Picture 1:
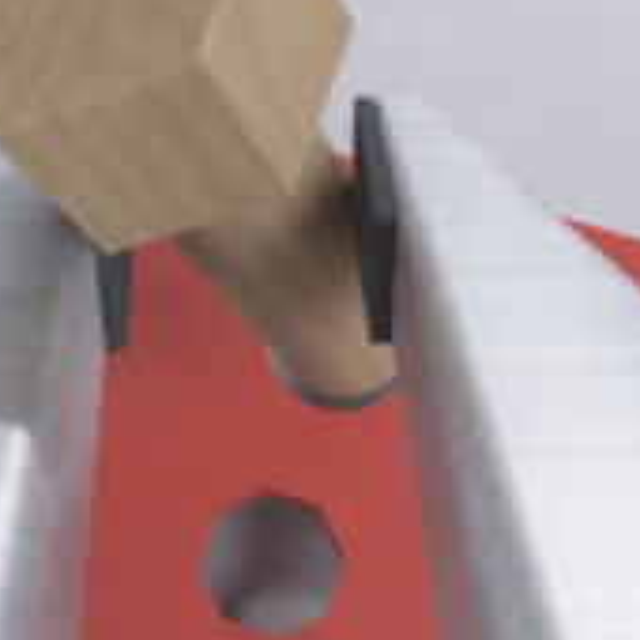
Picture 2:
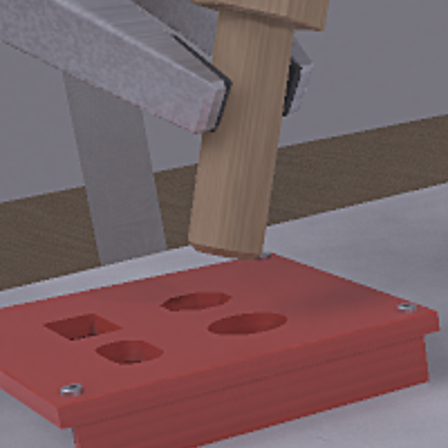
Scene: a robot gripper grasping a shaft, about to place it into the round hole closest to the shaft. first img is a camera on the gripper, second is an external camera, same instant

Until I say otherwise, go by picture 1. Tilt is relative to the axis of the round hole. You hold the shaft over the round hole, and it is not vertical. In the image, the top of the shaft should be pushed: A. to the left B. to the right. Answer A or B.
B
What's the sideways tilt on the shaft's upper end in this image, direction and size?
Left, 19°
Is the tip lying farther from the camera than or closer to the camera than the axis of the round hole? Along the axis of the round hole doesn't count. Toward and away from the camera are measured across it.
closer
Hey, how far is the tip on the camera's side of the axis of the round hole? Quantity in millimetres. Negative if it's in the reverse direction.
3.6
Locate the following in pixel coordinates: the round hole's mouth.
(339, 341)
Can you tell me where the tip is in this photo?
(351, 330)
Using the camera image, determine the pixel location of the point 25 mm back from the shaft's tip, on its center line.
(289, 245)
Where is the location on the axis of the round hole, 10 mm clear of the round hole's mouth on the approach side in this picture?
(344, 318)
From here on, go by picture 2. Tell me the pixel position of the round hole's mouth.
(247, 323)
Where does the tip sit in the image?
(224, 255)
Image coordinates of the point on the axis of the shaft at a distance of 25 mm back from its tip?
(238, 152)
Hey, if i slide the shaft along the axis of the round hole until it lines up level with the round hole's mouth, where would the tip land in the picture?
(235, 322)
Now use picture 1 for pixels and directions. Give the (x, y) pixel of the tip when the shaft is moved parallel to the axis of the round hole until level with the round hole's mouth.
(343, 369)
